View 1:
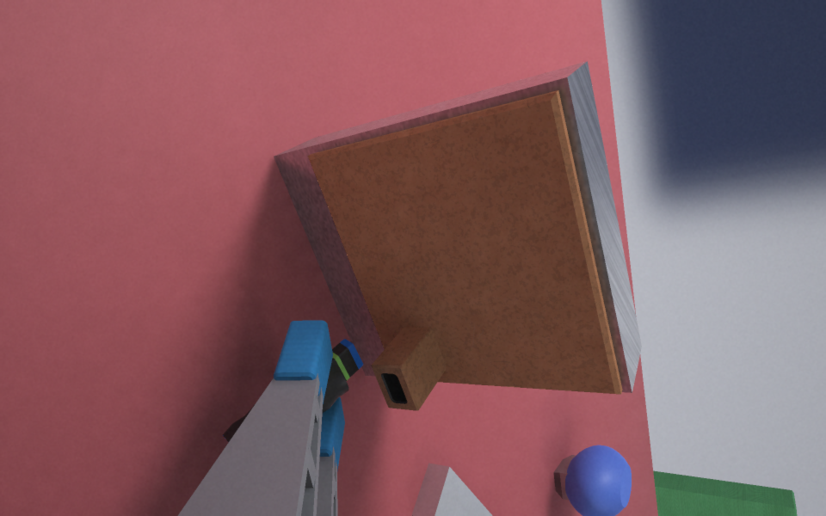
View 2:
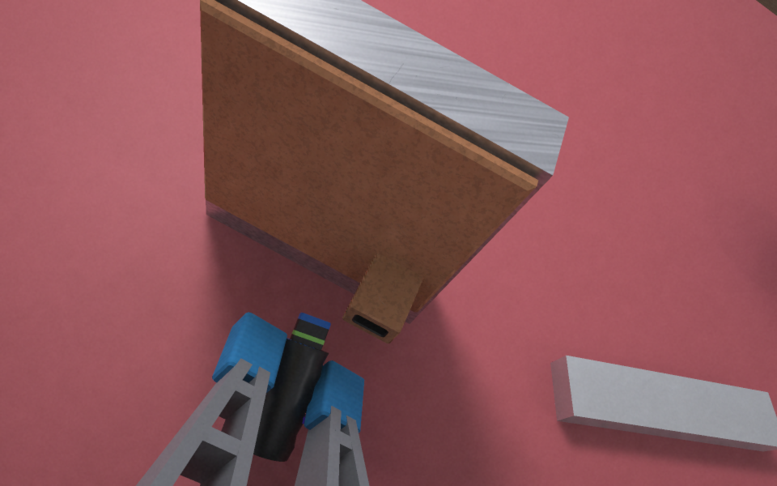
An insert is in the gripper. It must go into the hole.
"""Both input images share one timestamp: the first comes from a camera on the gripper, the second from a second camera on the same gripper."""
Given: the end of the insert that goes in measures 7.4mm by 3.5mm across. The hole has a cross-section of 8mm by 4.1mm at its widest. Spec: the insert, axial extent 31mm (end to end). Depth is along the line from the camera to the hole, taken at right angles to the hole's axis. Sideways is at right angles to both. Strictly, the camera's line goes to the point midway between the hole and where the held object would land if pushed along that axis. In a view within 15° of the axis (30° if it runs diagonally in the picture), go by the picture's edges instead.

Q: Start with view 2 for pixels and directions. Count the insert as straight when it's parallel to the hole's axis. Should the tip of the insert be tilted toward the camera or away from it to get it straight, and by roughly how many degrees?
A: Away from the camera, 21°
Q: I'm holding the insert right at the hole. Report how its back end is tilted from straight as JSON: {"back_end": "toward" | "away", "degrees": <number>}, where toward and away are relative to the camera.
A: {"back_end": "away", "degrees": 21}
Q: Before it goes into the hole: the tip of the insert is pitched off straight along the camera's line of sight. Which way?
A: Toward the lens
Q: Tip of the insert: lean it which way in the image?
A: Right
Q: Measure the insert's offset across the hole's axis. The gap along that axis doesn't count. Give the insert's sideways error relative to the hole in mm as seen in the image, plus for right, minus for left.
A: -12.1 mm
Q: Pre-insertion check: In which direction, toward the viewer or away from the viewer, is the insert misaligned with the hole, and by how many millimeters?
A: Away from the viewer, 4.6 mm
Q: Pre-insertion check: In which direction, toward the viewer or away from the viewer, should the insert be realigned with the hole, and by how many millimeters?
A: Toward the viewer, 4.6 mm
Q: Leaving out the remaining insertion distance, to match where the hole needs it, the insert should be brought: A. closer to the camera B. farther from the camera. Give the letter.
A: A
